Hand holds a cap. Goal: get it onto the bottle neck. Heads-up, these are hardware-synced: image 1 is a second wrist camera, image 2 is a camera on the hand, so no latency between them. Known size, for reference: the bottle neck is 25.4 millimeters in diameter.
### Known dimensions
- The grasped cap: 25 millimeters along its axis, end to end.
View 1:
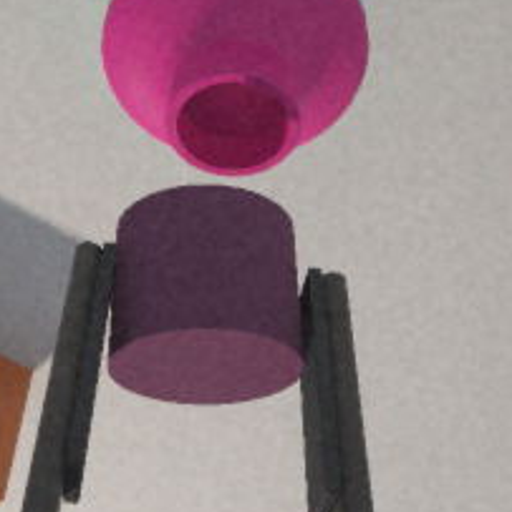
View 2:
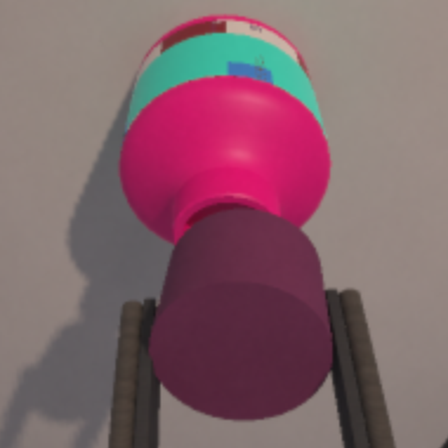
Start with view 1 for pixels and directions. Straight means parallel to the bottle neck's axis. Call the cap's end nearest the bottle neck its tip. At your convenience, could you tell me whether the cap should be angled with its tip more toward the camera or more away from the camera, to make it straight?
Away
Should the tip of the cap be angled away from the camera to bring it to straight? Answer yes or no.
yes
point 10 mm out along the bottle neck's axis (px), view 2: (228, 268)
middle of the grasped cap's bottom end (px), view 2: (245, 276)
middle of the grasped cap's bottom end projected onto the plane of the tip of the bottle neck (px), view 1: (208, 156)
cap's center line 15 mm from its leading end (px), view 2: (242, 322)
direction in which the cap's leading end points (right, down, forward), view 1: [0.00, -0.79, 0.62]
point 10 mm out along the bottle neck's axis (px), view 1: (232, 163)
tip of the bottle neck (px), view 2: (227, 237)
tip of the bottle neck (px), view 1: (232, 127)
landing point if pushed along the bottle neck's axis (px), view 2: (240, 211)
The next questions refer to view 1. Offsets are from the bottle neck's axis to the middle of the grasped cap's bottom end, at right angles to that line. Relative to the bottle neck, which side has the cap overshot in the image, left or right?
Left
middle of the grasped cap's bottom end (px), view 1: (205, 231)
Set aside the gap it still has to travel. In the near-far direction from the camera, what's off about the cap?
It's too far from the camera.
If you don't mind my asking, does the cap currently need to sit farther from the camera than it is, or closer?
closer
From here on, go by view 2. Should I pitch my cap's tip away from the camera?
No.
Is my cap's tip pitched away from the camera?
Yes.
